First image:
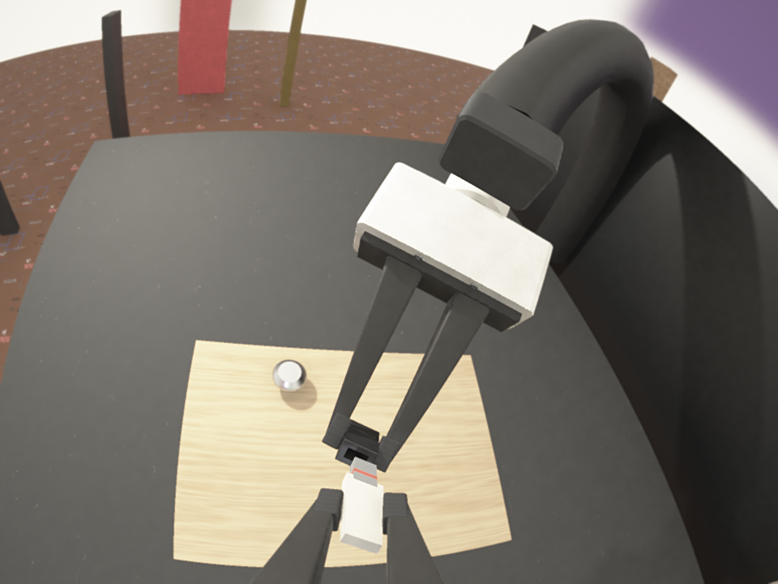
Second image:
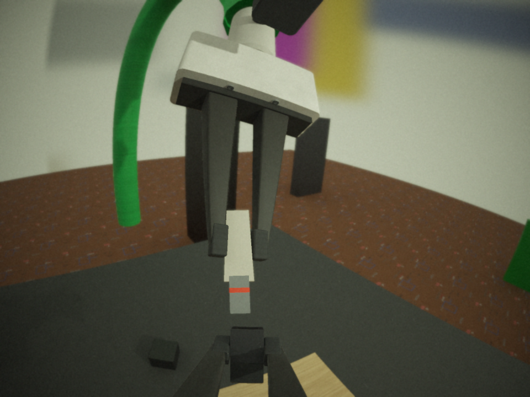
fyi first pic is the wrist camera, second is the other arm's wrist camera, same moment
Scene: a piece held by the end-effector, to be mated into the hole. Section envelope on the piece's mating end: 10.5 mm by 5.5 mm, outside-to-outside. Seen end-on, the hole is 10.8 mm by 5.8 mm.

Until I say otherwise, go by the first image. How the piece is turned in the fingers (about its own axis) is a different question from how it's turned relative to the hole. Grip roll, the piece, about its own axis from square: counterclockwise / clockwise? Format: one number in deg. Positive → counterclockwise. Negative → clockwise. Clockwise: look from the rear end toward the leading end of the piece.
-22

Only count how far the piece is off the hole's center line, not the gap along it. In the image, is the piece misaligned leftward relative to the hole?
No

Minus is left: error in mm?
4 mm
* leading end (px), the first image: (363, 465)
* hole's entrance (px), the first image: (356, 456)
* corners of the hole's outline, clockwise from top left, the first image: (348, 447), (369, 456), (363, 466), (343, 456)
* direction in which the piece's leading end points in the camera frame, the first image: [-0.05, -0.01, 1.00]
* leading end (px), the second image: (240, 313)
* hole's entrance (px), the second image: (247, 328)
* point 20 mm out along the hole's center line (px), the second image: (248, 291)
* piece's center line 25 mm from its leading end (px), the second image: (238, 267)
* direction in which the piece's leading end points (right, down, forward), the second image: [0.05, 0.93, -0.37]
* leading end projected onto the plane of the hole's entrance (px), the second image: (240, 328)
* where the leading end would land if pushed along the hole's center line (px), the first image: (364, 458)
